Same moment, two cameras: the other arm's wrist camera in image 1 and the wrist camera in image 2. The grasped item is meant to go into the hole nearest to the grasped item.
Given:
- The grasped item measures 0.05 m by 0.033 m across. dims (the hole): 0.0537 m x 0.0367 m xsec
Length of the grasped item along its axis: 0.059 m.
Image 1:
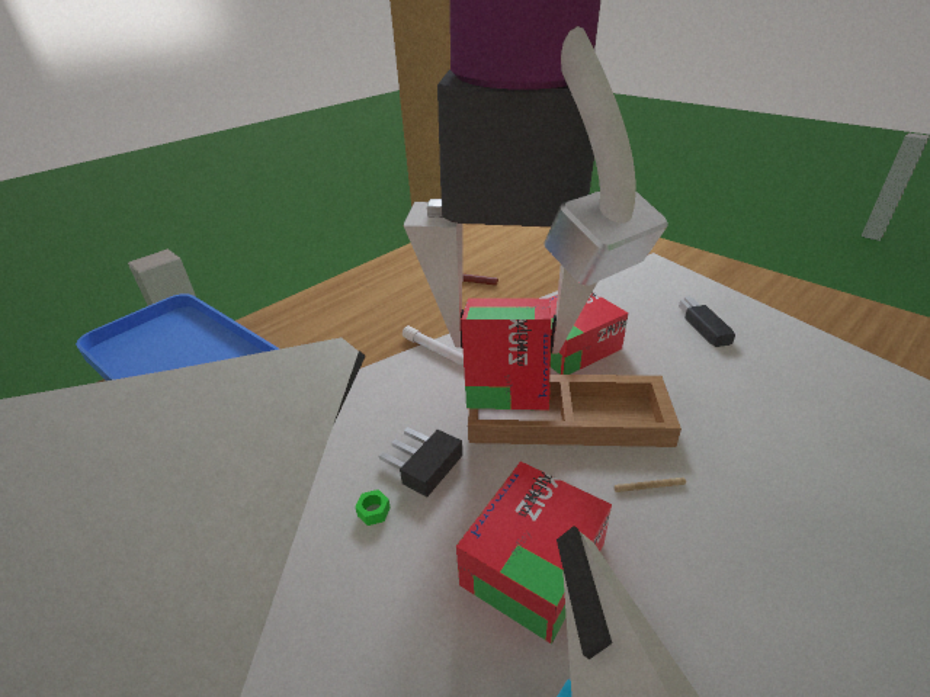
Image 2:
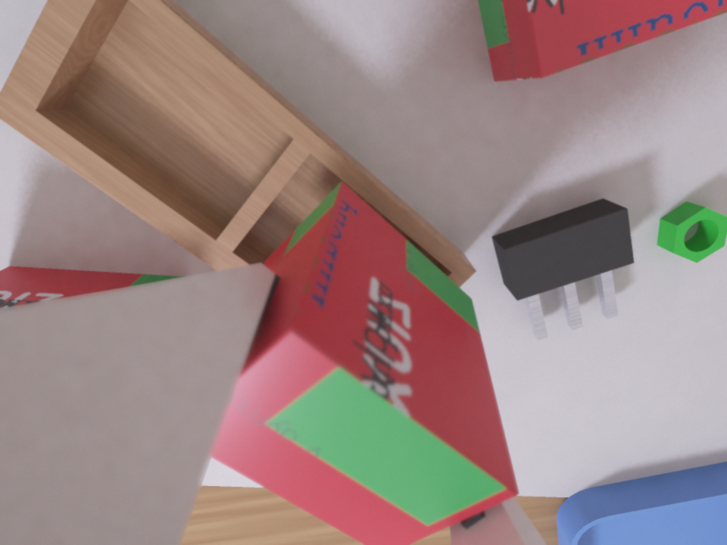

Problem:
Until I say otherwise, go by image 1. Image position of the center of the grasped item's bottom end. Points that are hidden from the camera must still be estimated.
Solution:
[508, 395]
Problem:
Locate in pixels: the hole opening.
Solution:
[520, 399]
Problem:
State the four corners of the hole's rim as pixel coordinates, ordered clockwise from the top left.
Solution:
[479, 380], [560, 381], [564, 420], [476, 419]
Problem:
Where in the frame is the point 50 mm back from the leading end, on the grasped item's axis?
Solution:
[507, 322]
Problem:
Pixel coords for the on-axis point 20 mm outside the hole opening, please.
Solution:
[520, 375]
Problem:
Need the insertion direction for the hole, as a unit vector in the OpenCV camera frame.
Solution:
[0.04, 0.80, 0.60]
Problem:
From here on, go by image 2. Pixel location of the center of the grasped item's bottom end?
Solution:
[369, 279]
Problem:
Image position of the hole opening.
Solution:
[343, 262]
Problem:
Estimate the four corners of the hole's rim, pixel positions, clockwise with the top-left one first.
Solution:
[310, 153], [452, 272], [371, 353], [232, 252]
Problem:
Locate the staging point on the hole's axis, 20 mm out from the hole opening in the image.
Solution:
[342, 291]
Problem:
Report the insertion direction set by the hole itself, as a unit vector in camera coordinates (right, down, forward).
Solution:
[-0.03, -0.38, 0.92]
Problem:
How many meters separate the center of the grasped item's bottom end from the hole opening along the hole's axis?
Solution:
0.006 m
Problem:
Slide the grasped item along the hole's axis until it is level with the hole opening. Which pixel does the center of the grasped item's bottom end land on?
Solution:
[368, 271]
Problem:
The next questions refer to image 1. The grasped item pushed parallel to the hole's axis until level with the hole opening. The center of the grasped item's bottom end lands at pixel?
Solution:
[508, 402]
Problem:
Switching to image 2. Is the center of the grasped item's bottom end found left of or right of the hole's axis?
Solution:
right
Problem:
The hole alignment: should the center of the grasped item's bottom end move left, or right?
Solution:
left
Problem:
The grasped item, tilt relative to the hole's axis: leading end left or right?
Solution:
right
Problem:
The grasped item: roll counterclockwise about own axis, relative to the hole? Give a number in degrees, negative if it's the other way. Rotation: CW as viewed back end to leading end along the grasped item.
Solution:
-3
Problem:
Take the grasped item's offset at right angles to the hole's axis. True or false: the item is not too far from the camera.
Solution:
False
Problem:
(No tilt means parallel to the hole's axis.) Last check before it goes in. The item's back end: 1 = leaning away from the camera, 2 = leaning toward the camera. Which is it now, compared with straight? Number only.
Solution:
1
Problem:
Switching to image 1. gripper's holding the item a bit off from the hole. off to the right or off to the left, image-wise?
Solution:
to the left
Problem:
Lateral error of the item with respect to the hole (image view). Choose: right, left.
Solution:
Left
